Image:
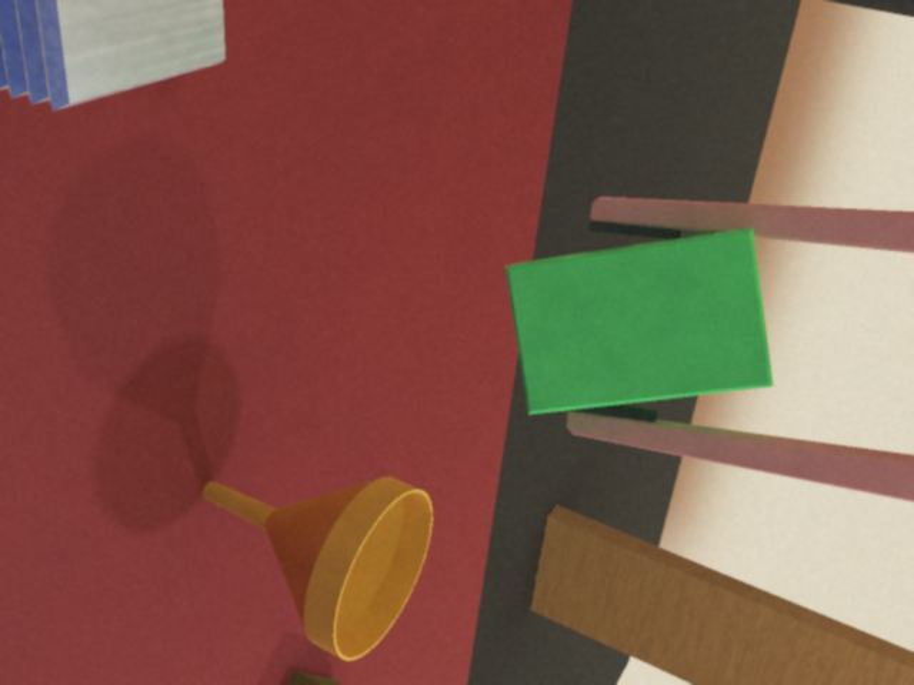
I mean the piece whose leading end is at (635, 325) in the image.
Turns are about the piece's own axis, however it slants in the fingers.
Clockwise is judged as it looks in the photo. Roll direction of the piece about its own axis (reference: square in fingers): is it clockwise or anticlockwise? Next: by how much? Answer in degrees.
Anticlockwise, 15 degrees
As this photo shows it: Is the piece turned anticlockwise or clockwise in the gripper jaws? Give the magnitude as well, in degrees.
Anticlockwise, 15 degrees
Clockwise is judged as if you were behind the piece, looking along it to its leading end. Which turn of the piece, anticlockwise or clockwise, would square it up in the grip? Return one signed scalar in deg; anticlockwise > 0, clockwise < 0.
15
